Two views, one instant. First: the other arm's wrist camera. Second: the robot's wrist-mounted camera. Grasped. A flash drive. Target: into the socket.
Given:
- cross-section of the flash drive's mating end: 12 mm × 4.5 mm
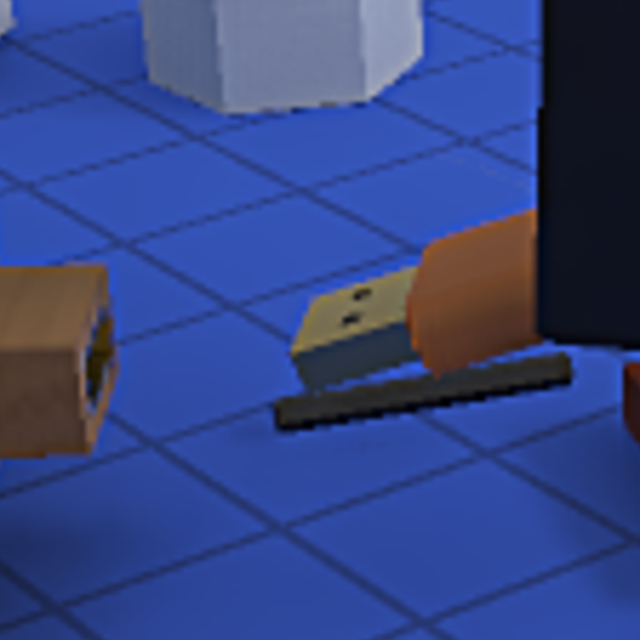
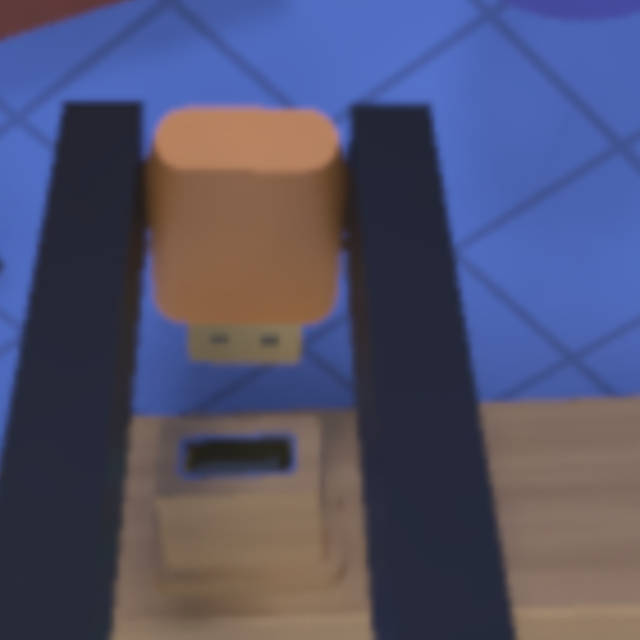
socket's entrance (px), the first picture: (97, 358)
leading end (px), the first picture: (309, 345)
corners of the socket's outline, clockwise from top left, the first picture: (104, 305), (110, 354), (90, 412), (84, 361)
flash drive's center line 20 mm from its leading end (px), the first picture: (511, 283)
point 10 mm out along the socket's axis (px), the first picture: (205, 355)
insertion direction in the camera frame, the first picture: [-1.00, 0.02, 0.05]
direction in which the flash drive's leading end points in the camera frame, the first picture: [-0.93, 0.26, 0.28]
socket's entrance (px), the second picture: (237, 455)
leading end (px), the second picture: (244, 344)
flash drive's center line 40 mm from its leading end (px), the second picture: (246, 145)
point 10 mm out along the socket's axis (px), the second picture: (229, 396)
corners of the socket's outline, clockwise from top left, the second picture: (185, 440), (291, 436), (291, 470), (183, 474)
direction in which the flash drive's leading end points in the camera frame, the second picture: [0.00, 0.57, 0.82]
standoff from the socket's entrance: 20.0 mm
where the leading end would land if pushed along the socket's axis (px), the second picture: (259, 466)
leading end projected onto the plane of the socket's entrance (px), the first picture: (91, 352)

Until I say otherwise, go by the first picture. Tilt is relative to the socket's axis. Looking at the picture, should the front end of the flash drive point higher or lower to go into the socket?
higher

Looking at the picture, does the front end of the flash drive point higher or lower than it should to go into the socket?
lower

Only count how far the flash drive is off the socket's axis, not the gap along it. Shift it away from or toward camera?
Away

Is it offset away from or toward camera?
Toward

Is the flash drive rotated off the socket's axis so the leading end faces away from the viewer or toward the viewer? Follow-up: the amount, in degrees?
away, 13°

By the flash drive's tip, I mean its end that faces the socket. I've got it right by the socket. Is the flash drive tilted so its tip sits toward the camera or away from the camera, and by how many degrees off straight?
Tip away from the camera, 13°

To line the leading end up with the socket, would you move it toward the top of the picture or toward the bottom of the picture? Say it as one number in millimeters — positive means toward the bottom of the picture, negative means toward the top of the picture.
0.6

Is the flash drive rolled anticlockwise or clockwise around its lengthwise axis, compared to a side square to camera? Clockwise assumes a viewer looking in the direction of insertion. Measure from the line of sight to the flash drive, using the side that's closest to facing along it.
anticlockwise

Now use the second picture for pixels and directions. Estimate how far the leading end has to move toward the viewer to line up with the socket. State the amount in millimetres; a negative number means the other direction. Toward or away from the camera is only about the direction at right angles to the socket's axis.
-2.1

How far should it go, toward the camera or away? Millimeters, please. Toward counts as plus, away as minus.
-2.1 mm

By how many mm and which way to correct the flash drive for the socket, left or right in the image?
2.3 mm left

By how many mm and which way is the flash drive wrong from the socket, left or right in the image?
2.3 mm right
